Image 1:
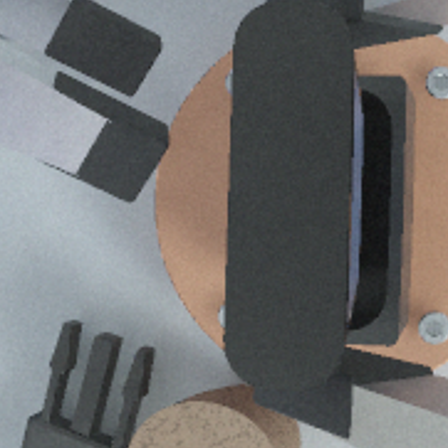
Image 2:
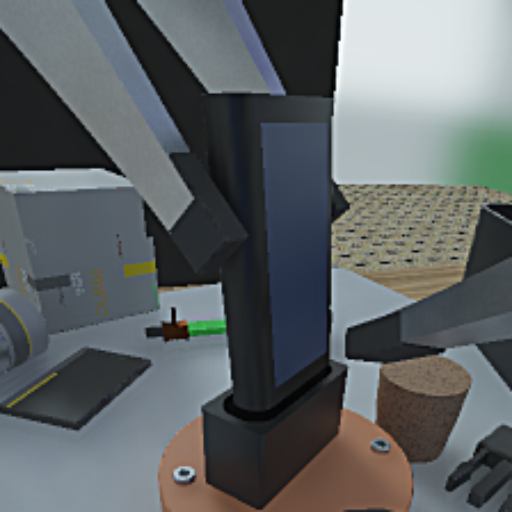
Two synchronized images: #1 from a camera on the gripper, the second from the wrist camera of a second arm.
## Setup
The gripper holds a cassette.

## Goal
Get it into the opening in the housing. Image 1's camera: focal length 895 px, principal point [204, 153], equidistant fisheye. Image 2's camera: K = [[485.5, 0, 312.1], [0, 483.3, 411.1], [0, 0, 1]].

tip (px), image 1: [326, 198]
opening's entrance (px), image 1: [343, 209]
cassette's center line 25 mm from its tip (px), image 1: [317, 197]
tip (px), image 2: [285, 379]
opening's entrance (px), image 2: [281, 384]
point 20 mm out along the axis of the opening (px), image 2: [285, 323]
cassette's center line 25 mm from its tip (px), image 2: [282, 296]
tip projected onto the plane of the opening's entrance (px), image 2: [284, 390]
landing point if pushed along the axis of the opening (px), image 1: [330, 198]
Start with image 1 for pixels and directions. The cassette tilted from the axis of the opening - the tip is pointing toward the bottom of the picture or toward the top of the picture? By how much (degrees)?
0 deg
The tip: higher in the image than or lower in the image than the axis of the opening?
higher
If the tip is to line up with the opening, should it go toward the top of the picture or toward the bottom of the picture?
down
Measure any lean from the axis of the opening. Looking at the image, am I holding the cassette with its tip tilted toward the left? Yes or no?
Yes
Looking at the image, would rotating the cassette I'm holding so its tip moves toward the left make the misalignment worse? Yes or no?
Yes
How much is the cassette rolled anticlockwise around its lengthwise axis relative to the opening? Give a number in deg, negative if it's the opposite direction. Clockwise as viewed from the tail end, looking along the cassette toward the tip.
0
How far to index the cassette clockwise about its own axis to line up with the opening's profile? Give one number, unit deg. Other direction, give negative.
0
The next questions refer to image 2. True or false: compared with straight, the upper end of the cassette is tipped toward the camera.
False
